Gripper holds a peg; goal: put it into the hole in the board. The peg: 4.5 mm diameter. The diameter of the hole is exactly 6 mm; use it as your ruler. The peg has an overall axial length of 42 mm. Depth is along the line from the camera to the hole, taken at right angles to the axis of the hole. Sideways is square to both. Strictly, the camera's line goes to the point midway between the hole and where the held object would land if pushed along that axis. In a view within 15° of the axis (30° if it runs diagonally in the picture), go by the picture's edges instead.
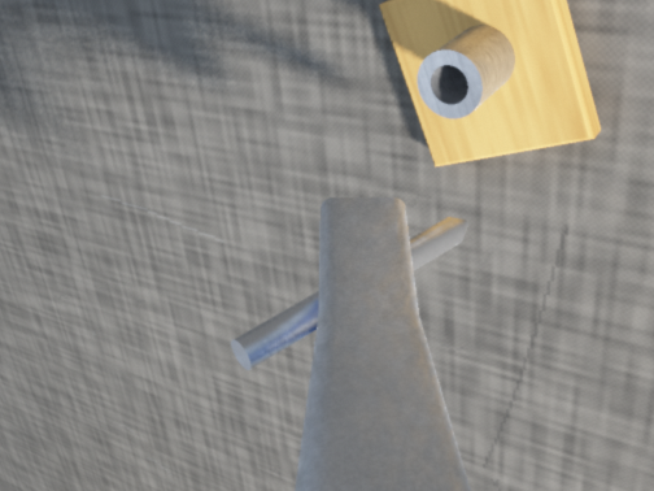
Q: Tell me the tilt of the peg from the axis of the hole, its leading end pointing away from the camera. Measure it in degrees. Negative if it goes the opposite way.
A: -15.3
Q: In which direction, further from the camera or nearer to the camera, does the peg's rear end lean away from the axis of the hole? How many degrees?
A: Further, 15.3 degrees
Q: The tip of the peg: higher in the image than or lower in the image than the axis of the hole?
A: Lower
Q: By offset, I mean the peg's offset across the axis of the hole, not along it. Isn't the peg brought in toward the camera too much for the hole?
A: No
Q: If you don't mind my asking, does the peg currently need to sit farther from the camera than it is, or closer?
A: closer
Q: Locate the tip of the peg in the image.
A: [465, 223]
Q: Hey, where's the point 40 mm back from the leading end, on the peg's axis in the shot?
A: [252, 348]
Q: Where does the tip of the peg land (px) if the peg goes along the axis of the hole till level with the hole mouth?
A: [472, 214]
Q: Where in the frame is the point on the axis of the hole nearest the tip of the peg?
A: [440, 91]
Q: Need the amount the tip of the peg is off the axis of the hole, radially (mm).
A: 21 mm
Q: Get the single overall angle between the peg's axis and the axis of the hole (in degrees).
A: 19.6 degrees
